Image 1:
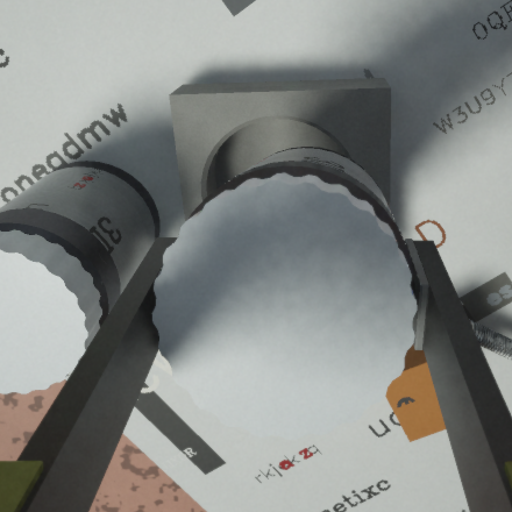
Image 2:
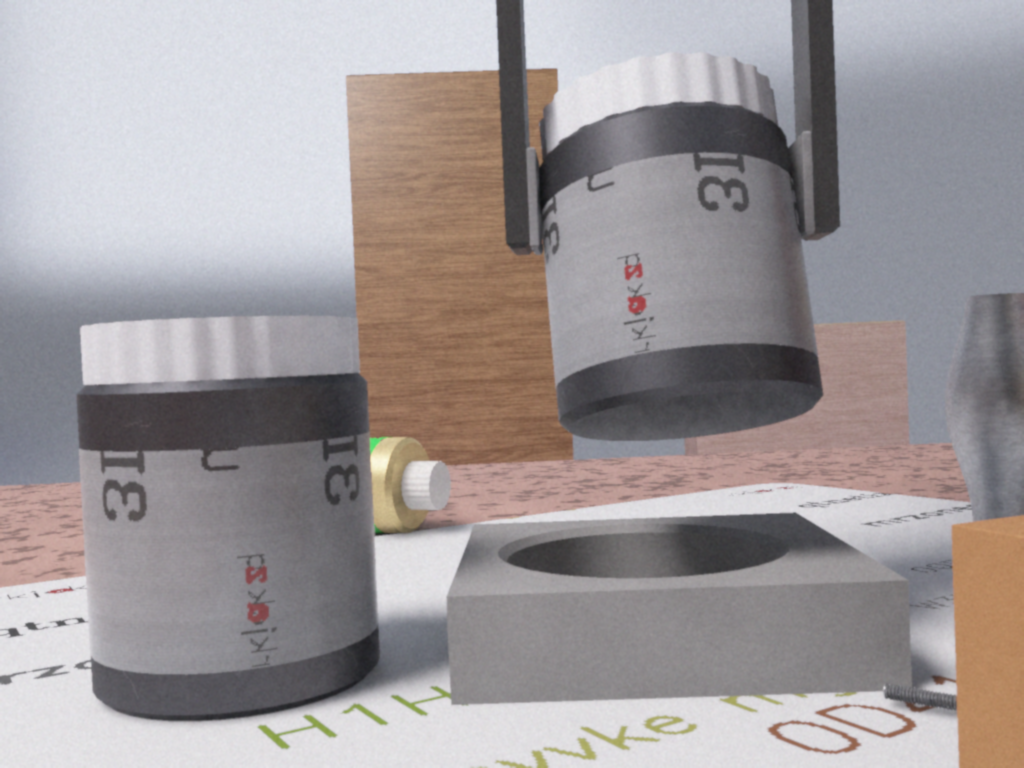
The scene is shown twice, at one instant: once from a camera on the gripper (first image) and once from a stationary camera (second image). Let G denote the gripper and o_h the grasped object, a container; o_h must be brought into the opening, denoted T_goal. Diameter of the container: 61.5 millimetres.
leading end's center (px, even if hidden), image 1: (308, 227)
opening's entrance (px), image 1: (280, 192)
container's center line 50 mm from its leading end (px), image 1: (295, 270)
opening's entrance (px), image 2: (641, 547)
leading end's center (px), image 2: (689, 418)
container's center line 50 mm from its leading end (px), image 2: (666, 219)
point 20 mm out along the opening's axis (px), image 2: (637, 463)
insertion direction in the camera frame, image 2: [0.04, 1.00, 0.03]
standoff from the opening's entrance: 30 mm
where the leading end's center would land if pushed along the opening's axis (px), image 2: (694, 546)
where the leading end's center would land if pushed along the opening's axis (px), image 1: (309, 194)
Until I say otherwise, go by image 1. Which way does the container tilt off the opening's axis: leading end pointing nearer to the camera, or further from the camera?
further
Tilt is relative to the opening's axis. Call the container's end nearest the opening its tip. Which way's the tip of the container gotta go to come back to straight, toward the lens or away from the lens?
Toward
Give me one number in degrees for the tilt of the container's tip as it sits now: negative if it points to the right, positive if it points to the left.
-4°
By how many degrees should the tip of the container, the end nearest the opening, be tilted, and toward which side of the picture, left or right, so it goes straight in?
4° to the left
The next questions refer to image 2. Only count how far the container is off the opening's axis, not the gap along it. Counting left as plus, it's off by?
-13 mm
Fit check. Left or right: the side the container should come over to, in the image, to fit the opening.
Left
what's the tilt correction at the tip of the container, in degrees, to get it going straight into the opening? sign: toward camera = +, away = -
-14°
